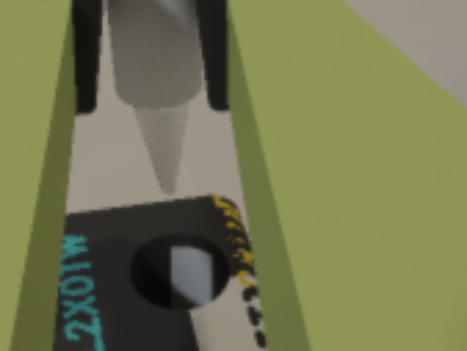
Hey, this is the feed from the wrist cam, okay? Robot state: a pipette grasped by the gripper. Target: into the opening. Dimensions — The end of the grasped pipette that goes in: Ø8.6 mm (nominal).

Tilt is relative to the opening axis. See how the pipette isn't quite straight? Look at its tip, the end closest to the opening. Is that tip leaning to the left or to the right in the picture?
Right
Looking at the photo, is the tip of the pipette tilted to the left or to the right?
To the right.
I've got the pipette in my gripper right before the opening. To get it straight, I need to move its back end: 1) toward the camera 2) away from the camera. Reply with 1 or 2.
1
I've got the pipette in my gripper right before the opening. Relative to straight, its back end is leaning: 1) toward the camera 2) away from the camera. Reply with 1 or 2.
2
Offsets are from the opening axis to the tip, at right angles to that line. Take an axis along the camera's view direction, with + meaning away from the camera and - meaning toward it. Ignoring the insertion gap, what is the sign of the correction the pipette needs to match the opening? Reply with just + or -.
-
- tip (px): [168, 191]
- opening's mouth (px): [179, 270]
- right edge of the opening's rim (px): [230, 269]
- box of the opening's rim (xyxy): [129, 233, 230, 310]
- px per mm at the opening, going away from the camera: 5.6
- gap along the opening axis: 9.6 mm
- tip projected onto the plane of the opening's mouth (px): [169, 244]
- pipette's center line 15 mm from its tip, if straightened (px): [166, 102]
